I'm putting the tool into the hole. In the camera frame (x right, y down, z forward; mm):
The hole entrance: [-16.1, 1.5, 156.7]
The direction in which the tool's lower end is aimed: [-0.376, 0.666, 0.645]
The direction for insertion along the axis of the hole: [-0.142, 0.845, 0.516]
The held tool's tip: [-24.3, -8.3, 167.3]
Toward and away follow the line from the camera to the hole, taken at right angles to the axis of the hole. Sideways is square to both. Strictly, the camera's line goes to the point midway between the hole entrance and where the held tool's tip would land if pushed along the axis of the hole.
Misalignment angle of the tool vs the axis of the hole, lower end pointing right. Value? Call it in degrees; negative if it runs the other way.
-13
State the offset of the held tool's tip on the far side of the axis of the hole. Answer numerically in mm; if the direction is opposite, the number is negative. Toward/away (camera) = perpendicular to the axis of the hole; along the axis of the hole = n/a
14.6
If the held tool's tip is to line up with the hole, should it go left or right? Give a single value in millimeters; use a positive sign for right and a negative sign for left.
7.7
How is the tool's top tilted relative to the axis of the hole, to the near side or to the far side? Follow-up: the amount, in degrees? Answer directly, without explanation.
13° to the near side
